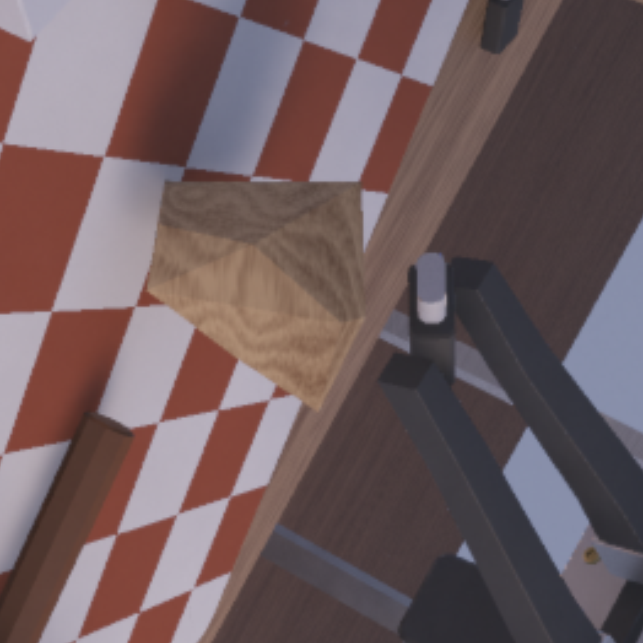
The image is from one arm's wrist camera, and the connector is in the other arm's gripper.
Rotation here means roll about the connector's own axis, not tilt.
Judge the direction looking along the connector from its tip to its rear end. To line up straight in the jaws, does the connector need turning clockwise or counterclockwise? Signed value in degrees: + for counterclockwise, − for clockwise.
-30

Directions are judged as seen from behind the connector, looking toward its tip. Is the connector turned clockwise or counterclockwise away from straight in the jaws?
Clockwise

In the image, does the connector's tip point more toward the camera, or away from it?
Toward
